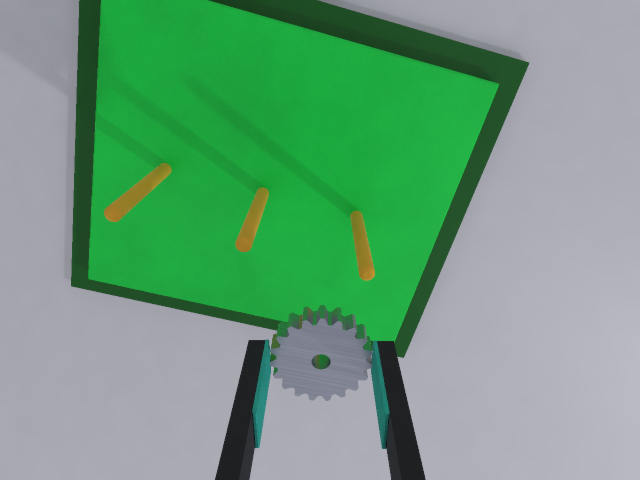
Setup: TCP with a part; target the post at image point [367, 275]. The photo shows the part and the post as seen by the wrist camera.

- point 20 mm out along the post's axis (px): (372, 304)
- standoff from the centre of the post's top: 21.6 mm
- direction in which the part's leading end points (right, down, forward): [0.01, -0.42, 0.91]
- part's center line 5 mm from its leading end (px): (321, 355)
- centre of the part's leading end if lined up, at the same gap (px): (373, 306)
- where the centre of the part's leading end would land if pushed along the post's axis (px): (321, 312)
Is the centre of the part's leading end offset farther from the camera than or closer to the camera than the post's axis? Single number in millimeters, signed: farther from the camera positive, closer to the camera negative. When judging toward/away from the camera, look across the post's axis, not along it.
15.2
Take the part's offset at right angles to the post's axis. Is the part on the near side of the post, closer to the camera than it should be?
No
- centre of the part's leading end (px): (321, 346)
